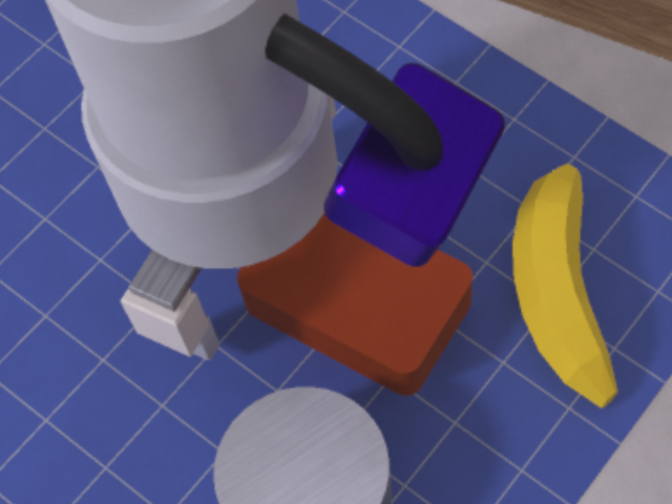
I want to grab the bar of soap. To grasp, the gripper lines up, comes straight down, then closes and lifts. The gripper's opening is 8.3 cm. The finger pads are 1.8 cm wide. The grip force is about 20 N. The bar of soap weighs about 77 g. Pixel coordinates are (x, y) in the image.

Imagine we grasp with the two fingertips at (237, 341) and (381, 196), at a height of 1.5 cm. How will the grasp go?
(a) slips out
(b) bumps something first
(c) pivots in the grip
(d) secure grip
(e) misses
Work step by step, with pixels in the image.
Way in: clear.
The fingers overlap it by 0.9 cm from their tips.
Width at the pads: 5.5 cm
Once gripped, the pads press on it about 5° from head-on.
Weight: about 77 g
Center of mass: (356, 289), 1.9 cm horizontally from the middle of where it's gripped
The pads can hold that.
Answer: d
